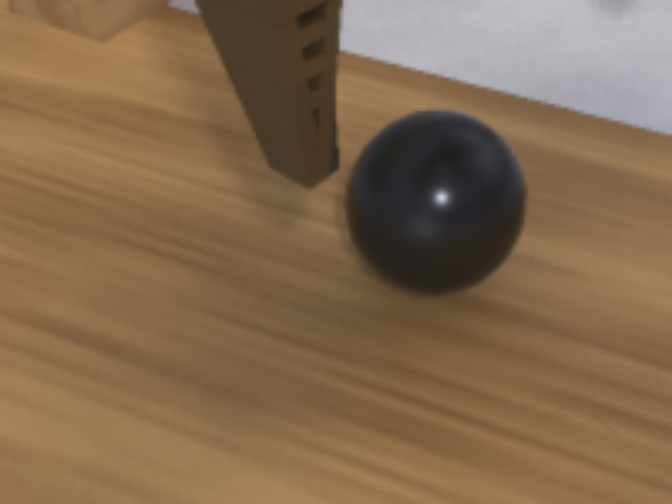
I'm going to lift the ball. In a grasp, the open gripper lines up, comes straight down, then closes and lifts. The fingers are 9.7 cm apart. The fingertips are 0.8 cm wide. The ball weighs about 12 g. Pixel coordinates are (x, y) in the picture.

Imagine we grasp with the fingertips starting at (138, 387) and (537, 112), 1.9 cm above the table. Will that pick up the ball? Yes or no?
Yes
